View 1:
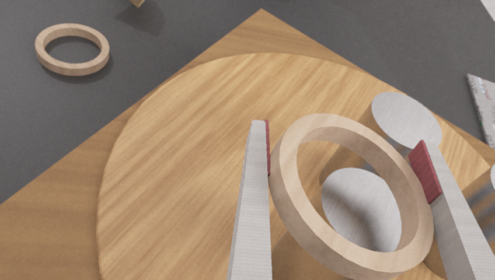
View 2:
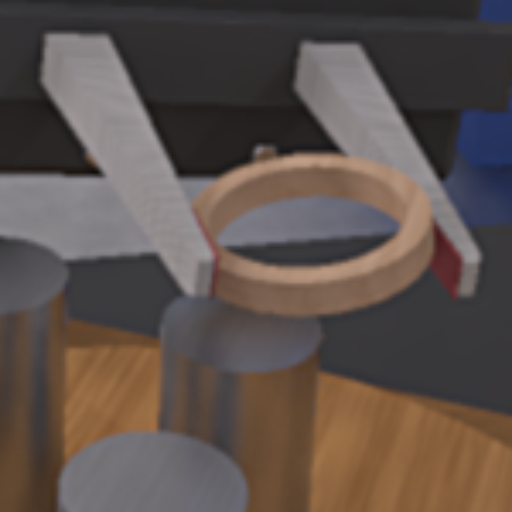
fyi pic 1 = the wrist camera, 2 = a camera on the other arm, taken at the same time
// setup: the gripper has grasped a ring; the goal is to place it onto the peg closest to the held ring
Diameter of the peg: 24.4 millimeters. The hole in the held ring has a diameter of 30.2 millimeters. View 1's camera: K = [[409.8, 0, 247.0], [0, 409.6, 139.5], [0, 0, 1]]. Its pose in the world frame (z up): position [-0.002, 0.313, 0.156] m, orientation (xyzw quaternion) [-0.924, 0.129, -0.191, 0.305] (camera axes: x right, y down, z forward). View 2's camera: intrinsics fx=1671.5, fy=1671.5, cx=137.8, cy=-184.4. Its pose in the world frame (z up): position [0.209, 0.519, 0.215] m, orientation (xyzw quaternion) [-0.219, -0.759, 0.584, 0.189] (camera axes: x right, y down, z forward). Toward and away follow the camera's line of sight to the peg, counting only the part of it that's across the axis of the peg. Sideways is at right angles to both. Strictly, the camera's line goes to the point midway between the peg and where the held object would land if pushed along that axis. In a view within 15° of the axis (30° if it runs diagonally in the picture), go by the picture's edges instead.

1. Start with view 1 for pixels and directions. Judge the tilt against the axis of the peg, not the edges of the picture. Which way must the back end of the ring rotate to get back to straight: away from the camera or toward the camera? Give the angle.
Toward the camera, 6°

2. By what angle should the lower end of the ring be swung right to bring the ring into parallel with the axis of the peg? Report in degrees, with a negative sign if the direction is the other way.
6

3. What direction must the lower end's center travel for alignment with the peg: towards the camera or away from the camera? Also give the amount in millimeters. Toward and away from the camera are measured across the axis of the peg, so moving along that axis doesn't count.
away, 11.4 mm
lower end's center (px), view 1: [344, 196]
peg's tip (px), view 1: [366, 208]
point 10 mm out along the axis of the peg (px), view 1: [387, 186]
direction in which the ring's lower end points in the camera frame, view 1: [-0.41, 0.58, 0.70]
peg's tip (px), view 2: [241, 326]
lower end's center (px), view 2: [310, 246]
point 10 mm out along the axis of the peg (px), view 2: [244, 267]
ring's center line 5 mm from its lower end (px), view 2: [307, 217]
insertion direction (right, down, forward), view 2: [-0.03, 0.97, 0.25]
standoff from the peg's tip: 10.0 mm
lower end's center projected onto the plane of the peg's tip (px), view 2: [306, 304]
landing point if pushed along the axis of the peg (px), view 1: [325, 218]

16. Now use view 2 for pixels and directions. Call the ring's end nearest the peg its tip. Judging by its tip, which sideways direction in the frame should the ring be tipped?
Left

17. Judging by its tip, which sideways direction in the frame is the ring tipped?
Right
